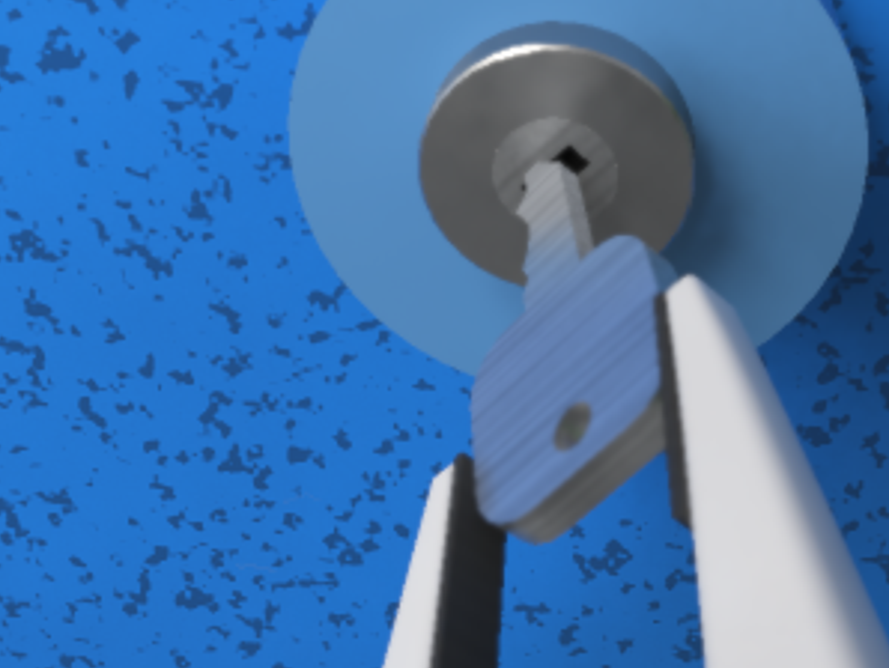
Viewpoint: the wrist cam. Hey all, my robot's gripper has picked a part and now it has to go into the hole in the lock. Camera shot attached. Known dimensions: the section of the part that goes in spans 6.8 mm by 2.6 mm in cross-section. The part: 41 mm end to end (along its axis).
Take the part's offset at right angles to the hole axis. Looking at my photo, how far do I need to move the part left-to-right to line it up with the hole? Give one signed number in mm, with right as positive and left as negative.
+1 mm

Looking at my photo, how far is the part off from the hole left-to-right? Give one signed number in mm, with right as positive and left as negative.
-1 mm

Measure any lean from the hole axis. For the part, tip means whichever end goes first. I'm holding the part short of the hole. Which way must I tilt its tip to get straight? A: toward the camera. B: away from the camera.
B

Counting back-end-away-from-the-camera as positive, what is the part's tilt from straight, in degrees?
1.8 degrees

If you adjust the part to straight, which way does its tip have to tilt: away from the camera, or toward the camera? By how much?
Away from the camera, 1.8 degrees

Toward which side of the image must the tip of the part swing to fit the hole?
Right

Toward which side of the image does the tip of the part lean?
Left
